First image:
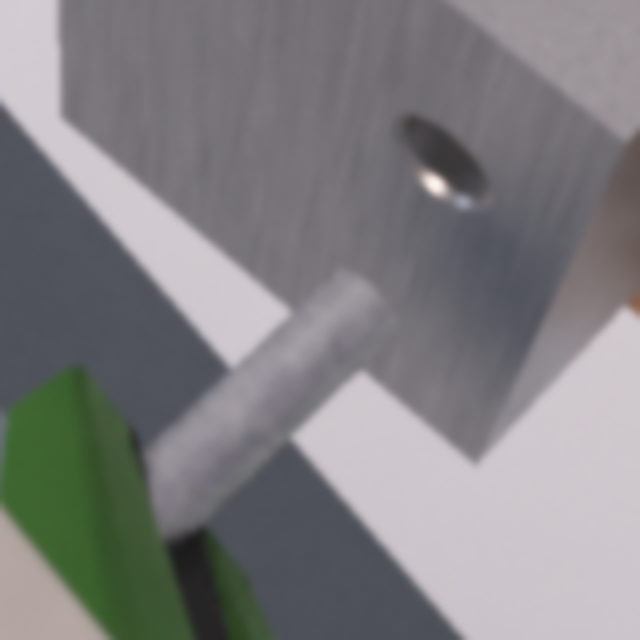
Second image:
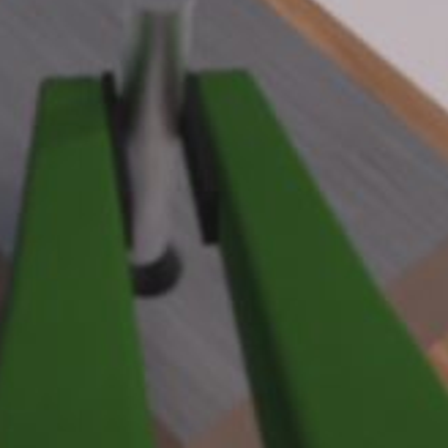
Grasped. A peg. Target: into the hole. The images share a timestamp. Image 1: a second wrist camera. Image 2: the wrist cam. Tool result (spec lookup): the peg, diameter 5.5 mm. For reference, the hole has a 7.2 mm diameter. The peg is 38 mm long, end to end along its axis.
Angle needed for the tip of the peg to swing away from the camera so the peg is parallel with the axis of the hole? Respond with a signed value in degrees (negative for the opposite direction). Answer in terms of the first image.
-0.9

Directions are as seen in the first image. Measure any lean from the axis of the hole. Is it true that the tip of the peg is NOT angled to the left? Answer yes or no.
yes

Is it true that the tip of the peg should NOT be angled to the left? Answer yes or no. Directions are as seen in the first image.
no

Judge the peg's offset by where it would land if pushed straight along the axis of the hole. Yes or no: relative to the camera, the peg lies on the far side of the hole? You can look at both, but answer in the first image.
No
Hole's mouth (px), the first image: x=441, y=163
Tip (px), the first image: x=365, y=303
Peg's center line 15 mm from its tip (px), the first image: x=196, y=464
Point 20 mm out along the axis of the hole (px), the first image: x=232, y=379
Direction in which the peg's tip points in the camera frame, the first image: [0.71, -0.67, 0.20]
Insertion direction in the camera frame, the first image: [0.69, -0.70, 0.18]
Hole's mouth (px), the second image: x=145, y=265
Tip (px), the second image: x=138, y=240
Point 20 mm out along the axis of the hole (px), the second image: x=146, y=156
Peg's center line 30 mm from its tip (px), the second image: x=155, y=49
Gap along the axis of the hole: 11.5 mm
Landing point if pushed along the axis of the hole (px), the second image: x=137, y=299
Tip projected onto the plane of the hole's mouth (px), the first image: x=486, y=177

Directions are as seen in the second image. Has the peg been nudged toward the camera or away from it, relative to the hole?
Toward it

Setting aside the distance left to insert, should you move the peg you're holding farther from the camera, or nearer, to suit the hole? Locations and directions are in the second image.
Farther

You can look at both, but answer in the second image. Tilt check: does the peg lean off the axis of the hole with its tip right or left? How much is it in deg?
Left, 2.6 degrees
